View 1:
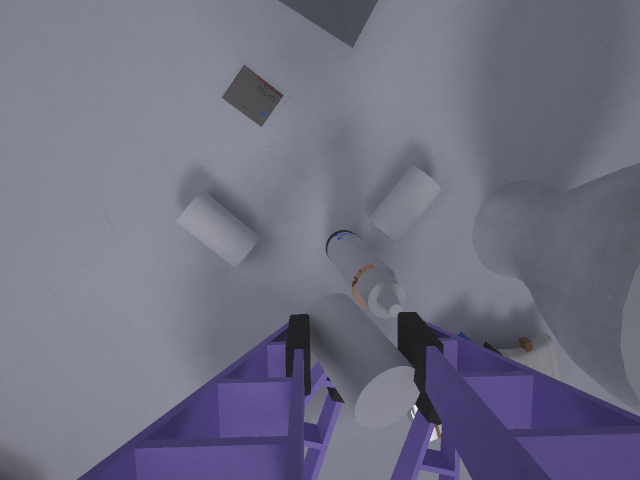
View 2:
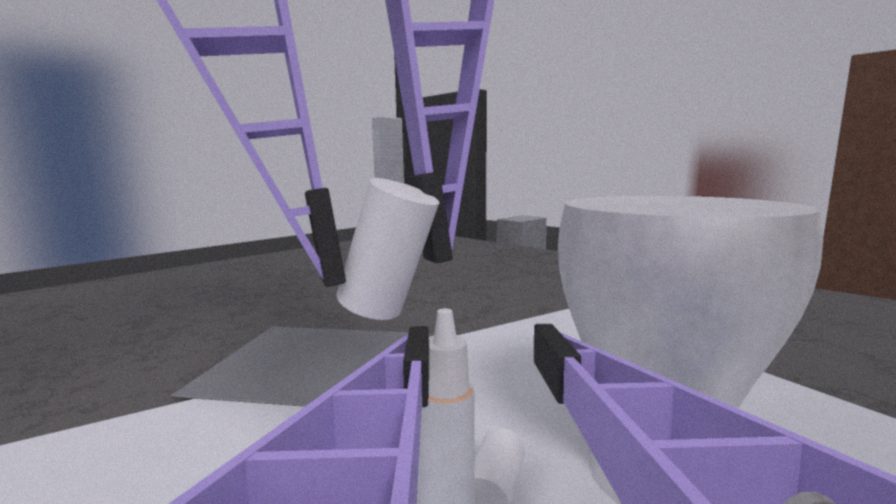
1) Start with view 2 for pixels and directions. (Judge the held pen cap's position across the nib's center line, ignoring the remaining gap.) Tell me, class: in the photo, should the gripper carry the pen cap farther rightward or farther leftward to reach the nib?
It should carry it farther rightward.

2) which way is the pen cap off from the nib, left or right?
left

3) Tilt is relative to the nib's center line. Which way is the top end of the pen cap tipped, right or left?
It's tipped right.

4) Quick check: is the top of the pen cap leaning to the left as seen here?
No.

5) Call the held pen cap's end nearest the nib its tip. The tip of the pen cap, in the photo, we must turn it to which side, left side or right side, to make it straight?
right

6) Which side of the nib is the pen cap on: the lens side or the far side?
the lens side

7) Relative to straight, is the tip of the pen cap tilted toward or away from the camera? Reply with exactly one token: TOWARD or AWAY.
AWAY

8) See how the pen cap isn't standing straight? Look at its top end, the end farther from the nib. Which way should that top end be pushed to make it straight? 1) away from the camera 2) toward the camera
1
